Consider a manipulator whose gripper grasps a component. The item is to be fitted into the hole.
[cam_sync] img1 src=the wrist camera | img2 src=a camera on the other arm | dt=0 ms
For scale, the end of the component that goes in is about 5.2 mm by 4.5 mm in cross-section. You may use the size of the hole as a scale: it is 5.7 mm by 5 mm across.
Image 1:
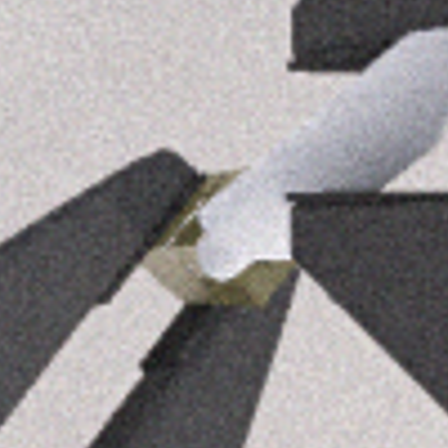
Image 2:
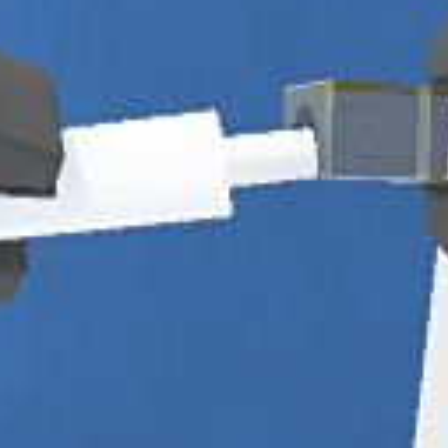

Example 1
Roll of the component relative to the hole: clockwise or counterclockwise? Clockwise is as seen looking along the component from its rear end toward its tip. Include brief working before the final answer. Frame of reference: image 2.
Across its tip, its midline runs from x=308, y=131 to x=316, y=174
Matched to the hole, that would run from x=309, y=129 to x=315, y=176
So it's rolled about 25° counterclockwise
Final answer: Counterclockwise
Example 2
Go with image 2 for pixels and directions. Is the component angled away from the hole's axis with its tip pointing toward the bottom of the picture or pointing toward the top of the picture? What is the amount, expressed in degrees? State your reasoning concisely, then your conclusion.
Tip at x=312, y=152
20 mm back along its center line: x=96, y=177
If it were straight, that would be at x=104, y=144
The difference has a component of 34.1 px toward the bottom of the picture
At about 11.26 px/mm, that's 34.1 / 11.26 = 3.0 mm
Its rear end leans asin(3.0 / 20) = 9° that way, so its tip points toward the top of the picture
Final answer: Up, 9 degrees
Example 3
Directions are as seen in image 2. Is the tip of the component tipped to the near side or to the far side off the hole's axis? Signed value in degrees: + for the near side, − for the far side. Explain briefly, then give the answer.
If it were straight, the component would be seen about 65° from end-on
It's seen about 80° from end-on
Its rear end leans 80 - 65 = 15° to the far side, so its tip points to the near side
Final answer: +15
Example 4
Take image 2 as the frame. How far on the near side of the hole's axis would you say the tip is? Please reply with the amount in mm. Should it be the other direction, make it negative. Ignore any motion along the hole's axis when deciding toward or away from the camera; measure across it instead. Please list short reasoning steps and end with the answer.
Image 2: tip at x=312, y=152, hole at x=304, y=129
Image 1: tip at x=218, y=257, hole at x=262, y=236
Let g be the gap along the axis, d the offset away from image 2's camera, and s the offset downward in image 2
s ≈ 2.1 mm
In image 2 it looks -0.9 mm out along the axis: 0.91 g + 0.42 d = -0.9
In image 1 it looks 1.9 mm across the axis (down is positive): -0.69 d - 0.72 s = 1.9
Solving: g = 1.3 mm, d = -4.9 mm
Final answer: +4.9
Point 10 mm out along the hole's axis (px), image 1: x=299, y=234
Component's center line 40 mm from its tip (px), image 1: x=412, y=99
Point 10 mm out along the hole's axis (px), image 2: x=207, y=125
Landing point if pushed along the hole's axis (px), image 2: x=325, y=153
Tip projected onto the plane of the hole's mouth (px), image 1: x=213, y=257
